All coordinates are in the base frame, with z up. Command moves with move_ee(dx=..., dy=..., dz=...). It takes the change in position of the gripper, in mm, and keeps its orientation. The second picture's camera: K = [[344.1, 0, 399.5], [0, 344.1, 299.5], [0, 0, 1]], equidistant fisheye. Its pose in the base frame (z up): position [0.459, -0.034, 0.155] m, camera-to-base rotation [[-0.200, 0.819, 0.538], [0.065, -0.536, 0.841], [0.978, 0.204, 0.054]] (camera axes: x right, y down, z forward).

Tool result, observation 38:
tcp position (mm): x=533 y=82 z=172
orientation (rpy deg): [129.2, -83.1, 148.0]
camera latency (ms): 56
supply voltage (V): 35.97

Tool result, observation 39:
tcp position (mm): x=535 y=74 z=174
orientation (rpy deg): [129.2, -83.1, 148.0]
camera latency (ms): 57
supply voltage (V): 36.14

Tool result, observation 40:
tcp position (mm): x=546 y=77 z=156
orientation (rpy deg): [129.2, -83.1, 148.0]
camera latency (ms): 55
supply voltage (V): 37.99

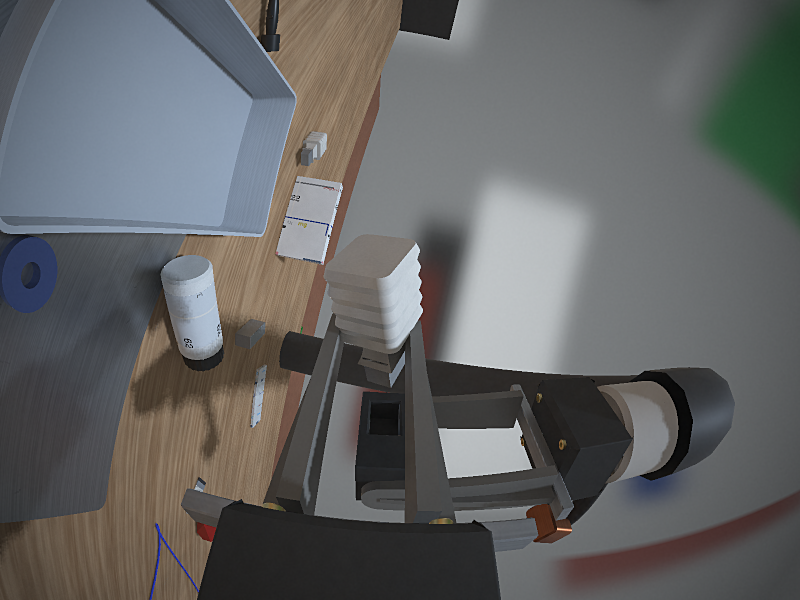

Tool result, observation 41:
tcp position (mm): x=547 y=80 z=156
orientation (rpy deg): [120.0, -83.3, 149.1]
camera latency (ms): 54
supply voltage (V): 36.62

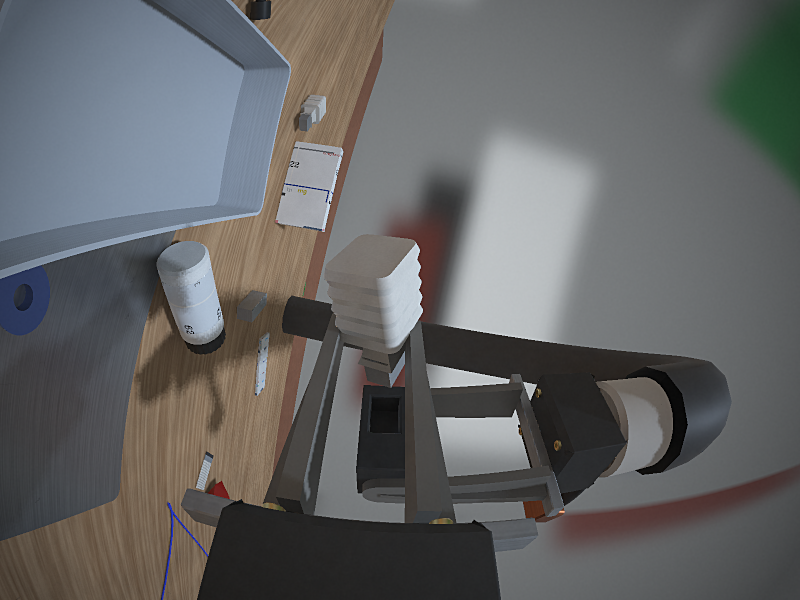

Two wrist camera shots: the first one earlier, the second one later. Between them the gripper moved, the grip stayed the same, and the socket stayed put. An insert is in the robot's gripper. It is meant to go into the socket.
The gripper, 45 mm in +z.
move_ee(dx=0, dy=0, dz=45)
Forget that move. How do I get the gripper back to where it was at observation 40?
move_ee(dx=-1, dy=-3, dz=0)
